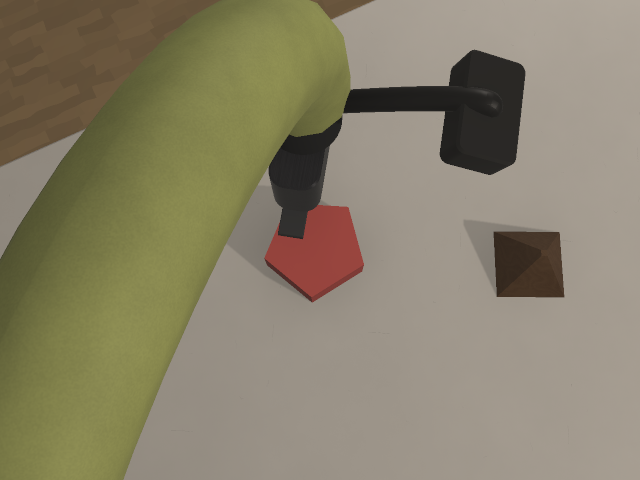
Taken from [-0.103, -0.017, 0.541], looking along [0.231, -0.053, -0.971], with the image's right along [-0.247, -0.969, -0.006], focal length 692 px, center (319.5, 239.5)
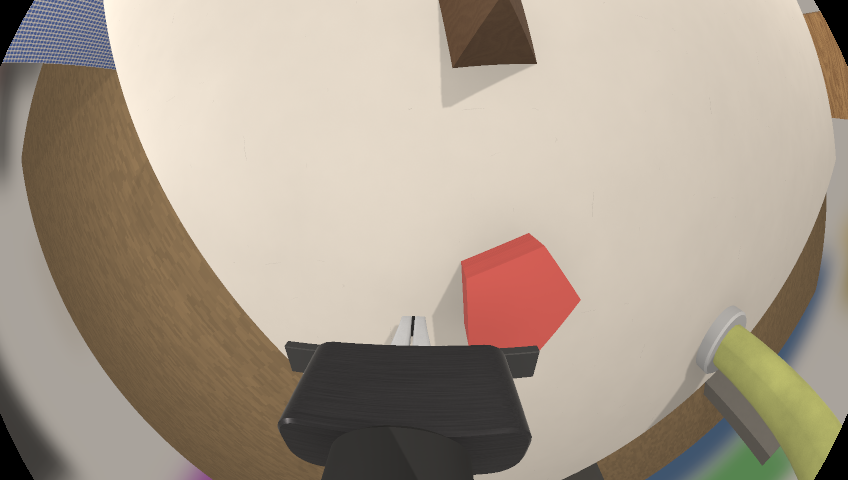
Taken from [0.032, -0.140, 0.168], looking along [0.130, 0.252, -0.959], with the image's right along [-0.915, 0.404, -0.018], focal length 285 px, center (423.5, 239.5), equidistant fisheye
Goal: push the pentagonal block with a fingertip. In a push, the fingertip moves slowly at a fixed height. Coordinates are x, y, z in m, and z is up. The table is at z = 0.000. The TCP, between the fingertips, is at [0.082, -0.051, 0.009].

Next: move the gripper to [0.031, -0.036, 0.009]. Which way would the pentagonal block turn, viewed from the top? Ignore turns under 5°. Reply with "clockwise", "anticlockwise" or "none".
anticlockwise

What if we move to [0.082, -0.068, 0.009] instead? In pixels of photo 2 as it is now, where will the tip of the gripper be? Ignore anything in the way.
[402, 297]

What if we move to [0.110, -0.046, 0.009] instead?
[379, 337]
